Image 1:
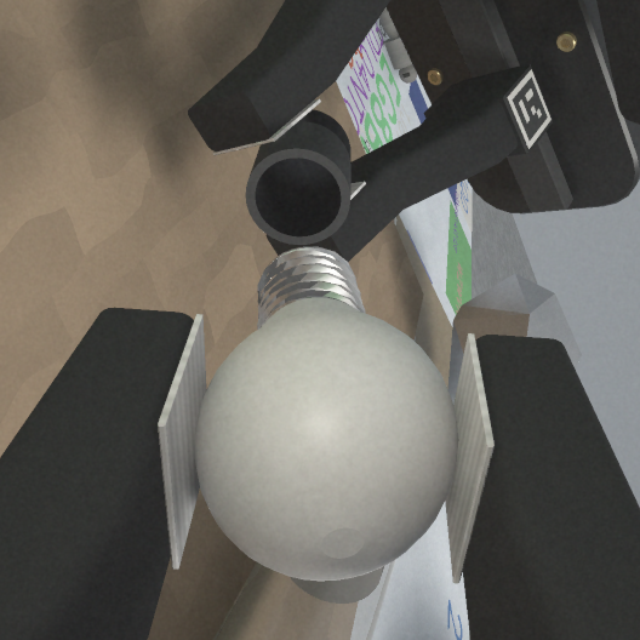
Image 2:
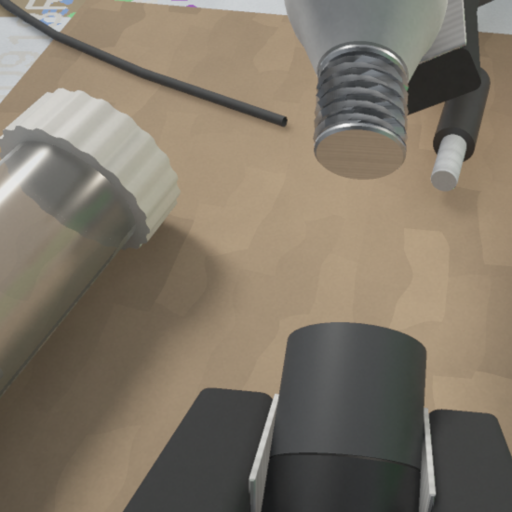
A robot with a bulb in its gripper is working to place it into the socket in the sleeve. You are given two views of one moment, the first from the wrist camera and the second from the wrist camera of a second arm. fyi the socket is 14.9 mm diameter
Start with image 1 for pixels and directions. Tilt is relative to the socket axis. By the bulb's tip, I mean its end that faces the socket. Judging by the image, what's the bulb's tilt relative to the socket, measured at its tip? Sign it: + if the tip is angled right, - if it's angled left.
-7°
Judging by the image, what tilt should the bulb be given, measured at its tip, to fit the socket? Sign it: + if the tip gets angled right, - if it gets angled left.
7°
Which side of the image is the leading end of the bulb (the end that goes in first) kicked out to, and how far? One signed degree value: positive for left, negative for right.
7°
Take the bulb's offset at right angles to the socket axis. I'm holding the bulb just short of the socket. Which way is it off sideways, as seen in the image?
Right.
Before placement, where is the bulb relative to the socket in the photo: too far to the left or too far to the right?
It's too far to the right.
